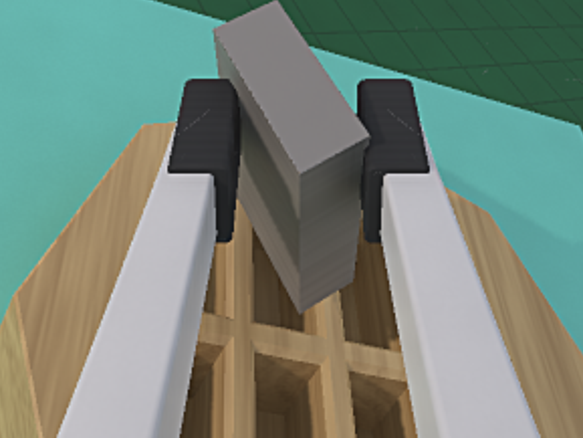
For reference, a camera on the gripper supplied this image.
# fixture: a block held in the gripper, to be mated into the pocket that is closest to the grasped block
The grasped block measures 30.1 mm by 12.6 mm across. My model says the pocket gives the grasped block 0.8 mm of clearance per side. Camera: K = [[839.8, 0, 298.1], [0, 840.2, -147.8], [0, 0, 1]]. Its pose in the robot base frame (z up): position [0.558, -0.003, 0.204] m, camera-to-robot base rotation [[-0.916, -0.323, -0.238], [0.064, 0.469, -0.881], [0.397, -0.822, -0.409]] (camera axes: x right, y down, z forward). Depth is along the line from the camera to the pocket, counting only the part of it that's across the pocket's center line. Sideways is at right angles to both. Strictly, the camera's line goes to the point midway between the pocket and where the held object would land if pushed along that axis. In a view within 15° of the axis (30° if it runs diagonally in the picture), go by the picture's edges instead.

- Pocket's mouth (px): [284, 254]
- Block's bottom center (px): [289, 231]
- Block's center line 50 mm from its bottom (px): [287, 107]
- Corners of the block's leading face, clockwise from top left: [231, 186], [281, 159], [353, 281], [299, 314]
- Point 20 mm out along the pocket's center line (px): [322, 195]
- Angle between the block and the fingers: 68°
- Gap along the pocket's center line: 9.7 mm
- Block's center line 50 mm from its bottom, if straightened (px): [394, 61]
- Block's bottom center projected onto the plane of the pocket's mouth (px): [272, 260]

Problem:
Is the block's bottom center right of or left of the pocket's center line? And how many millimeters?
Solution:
Left, 1.7 mm

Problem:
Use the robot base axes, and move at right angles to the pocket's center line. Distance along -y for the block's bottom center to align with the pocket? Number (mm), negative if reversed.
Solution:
2.0

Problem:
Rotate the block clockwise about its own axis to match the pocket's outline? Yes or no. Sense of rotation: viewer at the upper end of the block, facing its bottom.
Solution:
Yes

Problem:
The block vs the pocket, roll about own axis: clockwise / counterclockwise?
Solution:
Counterclockwise

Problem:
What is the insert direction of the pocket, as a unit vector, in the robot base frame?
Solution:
[0.00, 0.00, -1.00]

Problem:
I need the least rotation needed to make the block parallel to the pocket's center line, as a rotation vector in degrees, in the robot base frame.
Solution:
[15, -24, 0]

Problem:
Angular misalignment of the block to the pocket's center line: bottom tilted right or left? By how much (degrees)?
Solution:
Right, 13°

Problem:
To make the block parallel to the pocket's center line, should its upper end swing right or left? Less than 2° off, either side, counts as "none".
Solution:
Right

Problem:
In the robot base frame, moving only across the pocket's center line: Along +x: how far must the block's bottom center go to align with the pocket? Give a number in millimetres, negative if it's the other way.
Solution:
-3.1

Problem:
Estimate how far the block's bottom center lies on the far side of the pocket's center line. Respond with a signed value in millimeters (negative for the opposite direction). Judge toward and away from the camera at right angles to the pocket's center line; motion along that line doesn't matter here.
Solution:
-3.3

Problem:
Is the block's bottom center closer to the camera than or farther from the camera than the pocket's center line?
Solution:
Closer

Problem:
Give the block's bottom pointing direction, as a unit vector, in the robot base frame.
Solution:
[-0.40, -0.26, -0.88]

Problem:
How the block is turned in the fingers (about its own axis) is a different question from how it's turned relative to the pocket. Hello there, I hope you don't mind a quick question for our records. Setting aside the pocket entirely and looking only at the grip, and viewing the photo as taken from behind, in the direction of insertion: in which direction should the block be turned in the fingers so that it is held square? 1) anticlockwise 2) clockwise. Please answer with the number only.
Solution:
2

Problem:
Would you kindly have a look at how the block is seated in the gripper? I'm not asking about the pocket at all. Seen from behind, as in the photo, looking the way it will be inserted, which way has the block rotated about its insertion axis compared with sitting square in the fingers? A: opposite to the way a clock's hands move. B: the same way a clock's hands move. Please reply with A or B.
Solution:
A

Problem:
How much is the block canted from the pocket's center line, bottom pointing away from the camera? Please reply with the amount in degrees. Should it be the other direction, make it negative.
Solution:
26

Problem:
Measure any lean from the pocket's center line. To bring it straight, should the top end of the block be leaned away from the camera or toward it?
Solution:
Lean it 26 degrees away from the camera.
